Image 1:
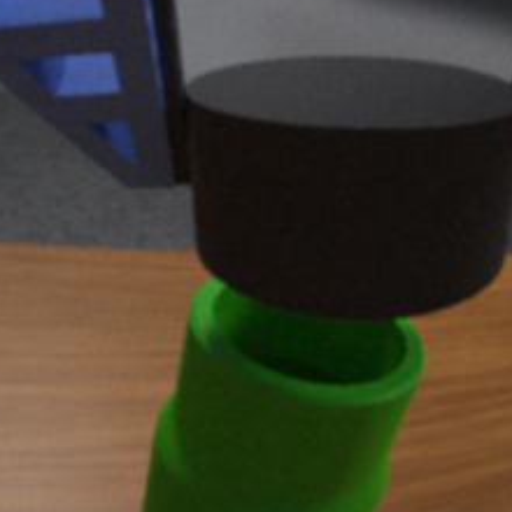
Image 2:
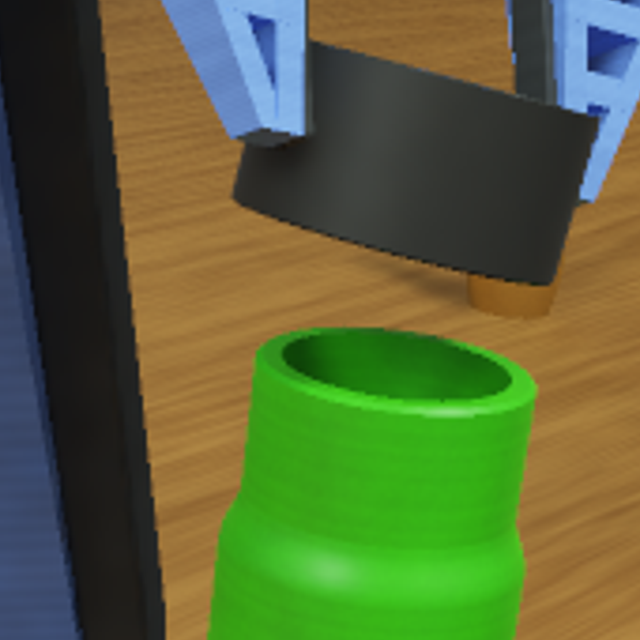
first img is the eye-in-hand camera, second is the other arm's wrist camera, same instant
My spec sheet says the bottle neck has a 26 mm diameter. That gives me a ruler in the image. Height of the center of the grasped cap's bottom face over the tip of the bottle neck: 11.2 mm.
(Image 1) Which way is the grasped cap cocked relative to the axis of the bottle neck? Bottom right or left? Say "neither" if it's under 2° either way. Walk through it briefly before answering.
Bottom at [350, 236]
10 mm back along its center line: [354, 136]
If it were straight, that would be at [376, 138]
The difference has a component of 21.1 px left
At about 10.91 px/mm, that's 21.1 / 10.91 = 1.9 mm
Its back end leans asin(1.9 / 10) = 11° that way, so its bottom points right
Answer: right

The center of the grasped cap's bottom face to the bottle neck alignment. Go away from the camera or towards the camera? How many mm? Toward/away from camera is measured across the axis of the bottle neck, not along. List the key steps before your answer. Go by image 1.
Image 1: bottom at [350, 236], bottle neck at [311, 322]
Image 2: bottom at [391, 241], bottle neck at [396, 365]
Let g be the gap along the axis, d the offset away from image 1's camera, and s the offset to the right in image 1
s ≈ 1.5 mm
In image 1 it looks 9.0 mm out along the axis: 0.86 g + 0.51 d - 0.01 s = 9.0
In image 2 it looks 10.9 mm out along the axis: 0.96 g - 0.24 d - 0.13 s = 10.9
Solving: g = 11.2 mm, d = -1.3 mm
Answer: away, 1.3 mm

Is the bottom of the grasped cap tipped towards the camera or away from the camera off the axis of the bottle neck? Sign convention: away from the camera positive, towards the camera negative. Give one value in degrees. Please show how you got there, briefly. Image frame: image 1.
If it were straight, the grasped cap would be seen about 68° from end-on
It's seen about 64° from end-on
Its back end leans 68 - 64 = 4° towards the camera, so its bottom points away from the camera
Answer: 4
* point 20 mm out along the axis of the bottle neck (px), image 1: [358, 143]
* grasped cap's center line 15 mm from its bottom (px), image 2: [436, 74]
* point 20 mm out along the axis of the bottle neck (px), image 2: [426, 147]
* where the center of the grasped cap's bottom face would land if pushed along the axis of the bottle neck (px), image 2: [375, 361]
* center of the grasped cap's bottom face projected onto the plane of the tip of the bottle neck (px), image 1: [323, 332]
